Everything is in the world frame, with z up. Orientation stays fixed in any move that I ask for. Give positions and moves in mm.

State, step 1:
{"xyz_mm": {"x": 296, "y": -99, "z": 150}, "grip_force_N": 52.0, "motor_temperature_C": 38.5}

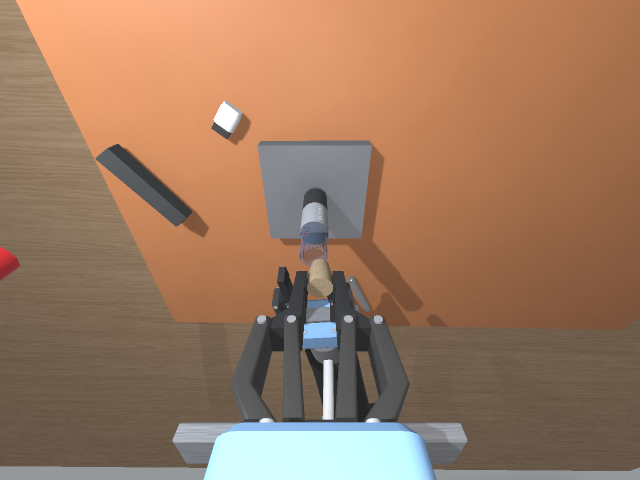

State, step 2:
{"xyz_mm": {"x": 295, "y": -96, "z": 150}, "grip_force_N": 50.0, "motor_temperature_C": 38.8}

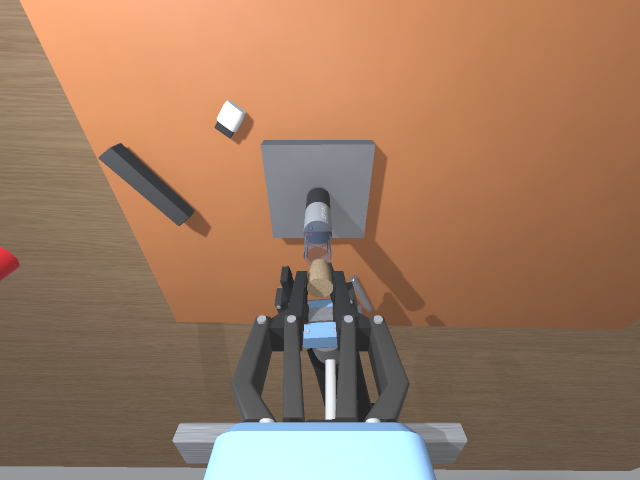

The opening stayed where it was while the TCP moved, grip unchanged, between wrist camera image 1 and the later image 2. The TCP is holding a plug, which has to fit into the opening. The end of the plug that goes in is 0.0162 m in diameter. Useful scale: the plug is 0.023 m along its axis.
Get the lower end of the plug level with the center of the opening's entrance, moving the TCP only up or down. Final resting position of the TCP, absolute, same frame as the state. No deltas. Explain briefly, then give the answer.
Now at {"x": 295, "y": -96, "z": 150}
Move by {"x": 0, "y": 0, "z": -16}
x: 295 + 0 = 295
y: -96 + 0 = -96
z: 150 - 16 = 134
Final answer: {"x": 295, "y": -96, "z": 134}
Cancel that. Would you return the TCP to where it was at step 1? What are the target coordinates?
{"x": 296, "y": -99, "z": 150}
